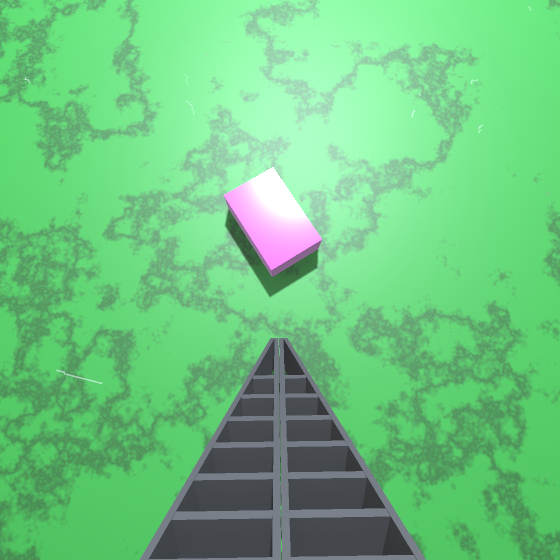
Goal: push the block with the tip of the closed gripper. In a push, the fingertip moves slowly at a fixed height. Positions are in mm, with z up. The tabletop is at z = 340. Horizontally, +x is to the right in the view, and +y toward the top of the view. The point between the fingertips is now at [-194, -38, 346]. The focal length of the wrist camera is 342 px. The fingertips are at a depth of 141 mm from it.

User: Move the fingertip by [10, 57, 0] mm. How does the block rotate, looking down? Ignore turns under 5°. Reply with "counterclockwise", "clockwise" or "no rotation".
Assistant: counterclockwise
